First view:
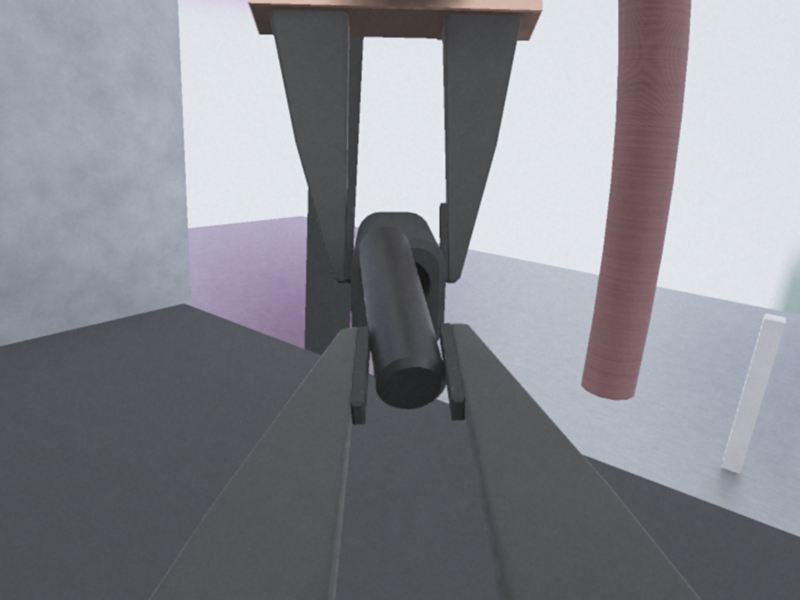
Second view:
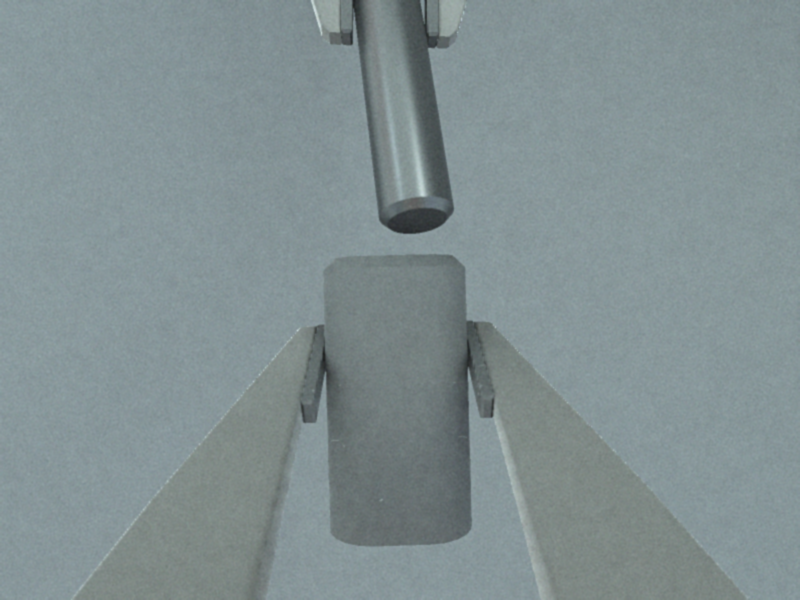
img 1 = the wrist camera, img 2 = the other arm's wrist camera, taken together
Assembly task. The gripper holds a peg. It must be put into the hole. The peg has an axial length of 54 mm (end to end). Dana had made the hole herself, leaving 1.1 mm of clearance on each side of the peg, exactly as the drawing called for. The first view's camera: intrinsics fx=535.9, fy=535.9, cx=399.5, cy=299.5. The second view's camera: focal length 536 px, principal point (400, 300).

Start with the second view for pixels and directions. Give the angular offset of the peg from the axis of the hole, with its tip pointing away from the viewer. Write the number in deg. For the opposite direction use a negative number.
-17
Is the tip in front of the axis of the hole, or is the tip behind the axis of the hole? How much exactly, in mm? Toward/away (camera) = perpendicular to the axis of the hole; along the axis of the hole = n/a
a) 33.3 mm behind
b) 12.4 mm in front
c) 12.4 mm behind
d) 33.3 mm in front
b
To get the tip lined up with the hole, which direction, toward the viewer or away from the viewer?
Away
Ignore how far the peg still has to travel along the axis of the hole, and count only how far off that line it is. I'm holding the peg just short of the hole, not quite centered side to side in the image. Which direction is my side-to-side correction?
Leftward.
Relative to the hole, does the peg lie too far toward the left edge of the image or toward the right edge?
It lies too far toward the right edge.
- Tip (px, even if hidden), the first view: (383, 247)
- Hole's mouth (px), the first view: (403, 285)
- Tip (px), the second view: (417, 221)
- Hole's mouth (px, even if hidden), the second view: (387, 259)
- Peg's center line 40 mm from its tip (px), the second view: (391, 38)
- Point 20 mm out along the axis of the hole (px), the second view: (385, 160)
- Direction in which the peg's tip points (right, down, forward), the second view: [0.12, 0.95, -0.28]
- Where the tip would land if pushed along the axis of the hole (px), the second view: (418, 253)
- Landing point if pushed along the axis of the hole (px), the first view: (383, 242)
